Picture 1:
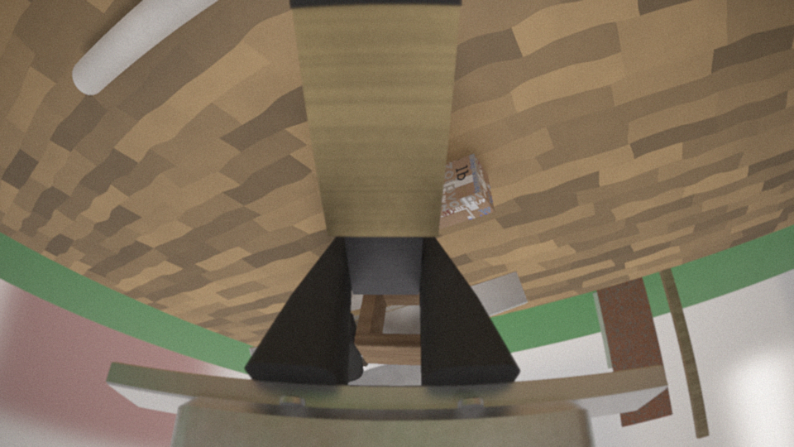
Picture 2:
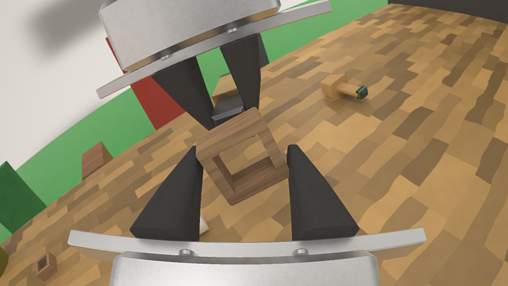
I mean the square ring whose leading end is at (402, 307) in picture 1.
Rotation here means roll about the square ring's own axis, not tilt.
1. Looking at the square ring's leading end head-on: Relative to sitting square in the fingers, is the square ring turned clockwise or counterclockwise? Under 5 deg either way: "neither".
Clockwise
